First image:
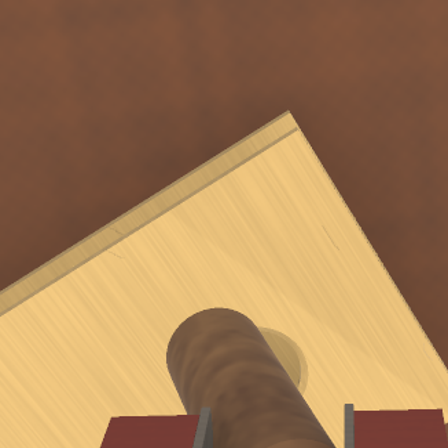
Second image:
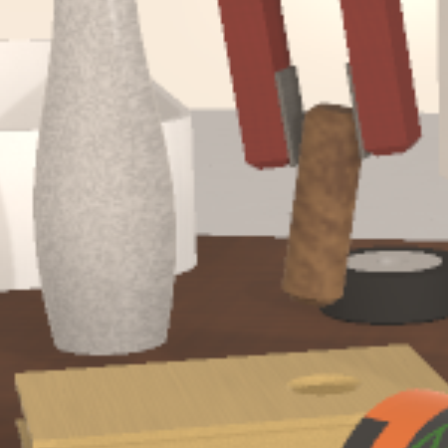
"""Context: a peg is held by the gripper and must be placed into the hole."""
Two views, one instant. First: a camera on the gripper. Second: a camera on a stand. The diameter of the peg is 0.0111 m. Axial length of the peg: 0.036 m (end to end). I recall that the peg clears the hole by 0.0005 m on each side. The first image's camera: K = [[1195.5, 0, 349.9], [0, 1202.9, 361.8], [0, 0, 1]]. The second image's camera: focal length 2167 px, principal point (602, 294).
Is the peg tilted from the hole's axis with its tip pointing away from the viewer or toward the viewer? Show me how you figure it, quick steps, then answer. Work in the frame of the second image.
If it were straight, the peg would be seen about 77° from end-on
It's seen about 75° from end-on
Its tail end leans 77 - 75 = 2° toward the viewer, so its tip points away from the viewer
So: Away

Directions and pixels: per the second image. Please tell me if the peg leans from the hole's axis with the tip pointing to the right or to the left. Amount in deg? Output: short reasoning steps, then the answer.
Tip at (311, 299)
30 mm back along its center line: (333, 139)
If it were straight, that would be at (307, 136)
The difference has a component of 25.5 px to the right
At about 5.63 px/mm, that's 25.5 / 5.63 = 4.5 mm
Its tail end leans asin(4.5 / 30) = 9° that way, so its tip points to the left
So: 9° left

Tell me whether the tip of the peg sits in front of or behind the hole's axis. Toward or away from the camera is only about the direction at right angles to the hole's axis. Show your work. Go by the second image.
The second image: tip at (311, 299), hole at (324, 384)
The first image: tip at (212, 348), hole at (254, 376)
Let g be the gap along the axis, d the offset away from the second image's camera, and s the offset to the right in the second image
s ≈ -2.0 mm
In the second image it looks 15.6 mm out along the axis: 0.96 g + 0.26 d = 15.6
In the first image it looks -4.0 mm out along the axis: 0.43 g - 0.88 d - 0.17 s = -4.0
Solving: g = 13.2 mm, d = 11.4 mm
So: Behind

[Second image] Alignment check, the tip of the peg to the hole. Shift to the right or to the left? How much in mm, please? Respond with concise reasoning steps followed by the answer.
Tip at (311, 299), hole at (324, 384)
Gap along the axis ≈ 13.1 mm
Pushed straight in, it lands at (313, 368)
Its miss has a component of 10.9 px to the left
Scale that way ≈ 5.57 px/mm
Offset = 10.9 / 5.57 = 2.0 mm
So: 2.0 mm right
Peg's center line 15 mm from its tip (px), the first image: (243, 404)
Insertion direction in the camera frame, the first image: [-0.16, -0.41, 0.90]
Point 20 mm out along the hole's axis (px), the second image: (321, 275)
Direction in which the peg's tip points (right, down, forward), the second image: [-0.16, 0.96, 0.24]
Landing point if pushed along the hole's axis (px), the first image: (206, 305)
